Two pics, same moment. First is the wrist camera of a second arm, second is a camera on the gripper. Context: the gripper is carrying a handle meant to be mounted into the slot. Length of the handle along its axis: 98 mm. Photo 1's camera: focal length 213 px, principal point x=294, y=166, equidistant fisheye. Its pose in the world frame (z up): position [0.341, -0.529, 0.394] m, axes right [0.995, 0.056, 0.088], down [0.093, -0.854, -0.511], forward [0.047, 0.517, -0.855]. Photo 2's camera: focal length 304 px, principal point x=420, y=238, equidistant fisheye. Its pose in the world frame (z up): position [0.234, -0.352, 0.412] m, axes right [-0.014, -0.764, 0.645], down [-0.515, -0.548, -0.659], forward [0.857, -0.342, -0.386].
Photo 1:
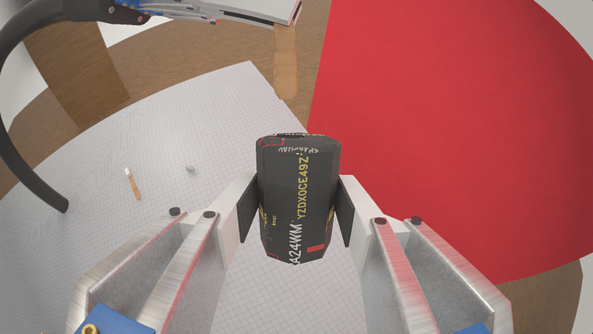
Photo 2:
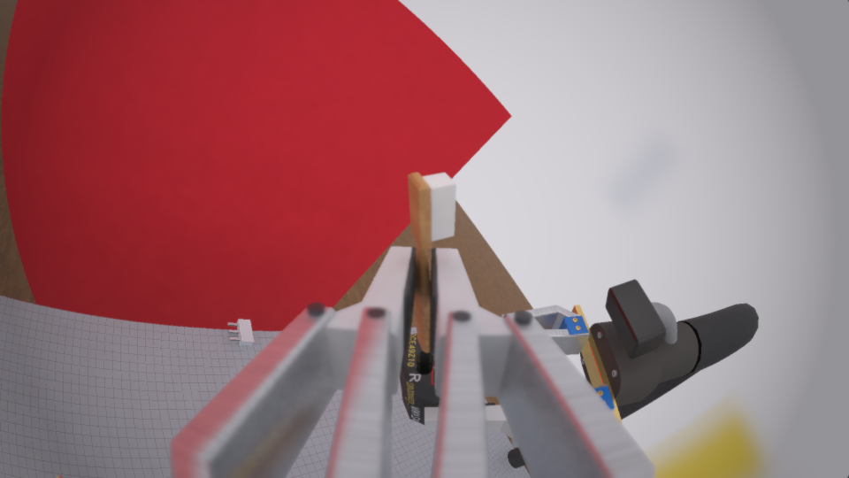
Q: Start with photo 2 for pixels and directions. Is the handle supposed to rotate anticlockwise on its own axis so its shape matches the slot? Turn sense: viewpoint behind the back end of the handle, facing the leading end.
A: no
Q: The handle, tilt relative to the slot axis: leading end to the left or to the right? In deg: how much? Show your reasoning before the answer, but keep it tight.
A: Leading end at x=425, y=346
50 mm back along its center line: x=422, y=283
If it were straight, that would be at x=426, y=279
The difference has a component of 3.7 px to the left
At about 2.4 px/mm, that's 3.7 / 2.4 = 1.5 mm
Its back end leans asin(1.5 / 50) = 2° that way, so its leading end points to the right
Answer: 2° right
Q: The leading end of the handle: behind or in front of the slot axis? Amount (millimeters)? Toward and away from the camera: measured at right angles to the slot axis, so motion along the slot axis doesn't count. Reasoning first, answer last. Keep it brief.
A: Photo 2: leading end at x=425, y=346, slot at x=424, y=362
Photo 1: leading end at x=286, y=99, slot at x=289, y=136
Let g be the gap along the axis, d the offset away from photo 2's camera, and s the offset to the right in photo 2
s ≈ 0.2 mm
In photo 2 it looks 8.9 mm out along the axis: 0.52 g + 0.86 d = 8.9
In photo 1 it looks 20.8 mm out along the axis: 0.98 g - 0.01 d - 0.19 s = 20.8
Solving: g = 21.2 mm, d = -2.5 mm
Answer: 2.5 mm in front
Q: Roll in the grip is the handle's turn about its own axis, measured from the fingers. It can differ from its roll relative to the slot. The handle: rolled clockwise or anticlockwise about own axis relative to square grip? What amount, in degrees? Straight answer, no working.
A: 22° anticlockwise
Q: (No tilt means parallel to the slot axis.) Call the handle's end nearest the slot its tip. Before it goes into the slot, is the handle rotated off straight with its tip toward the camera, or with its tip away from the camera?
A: It's rotated with its tip away from the camera.
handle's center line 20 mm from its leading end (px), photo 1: x=285, y=64
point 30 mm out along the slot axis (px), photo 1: x=290, y=83
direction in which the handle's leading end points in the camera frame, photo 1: [0.03, 0.96, 0.29]
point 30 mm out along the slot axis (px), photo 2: x=425, y=333
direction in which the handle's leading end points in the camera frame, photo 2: [0.03, 0.78, 0.63]
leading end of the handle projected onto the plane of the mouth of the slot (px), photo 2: x=424, y=365
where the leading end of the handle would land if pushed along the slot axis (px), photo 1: x=285, y=136
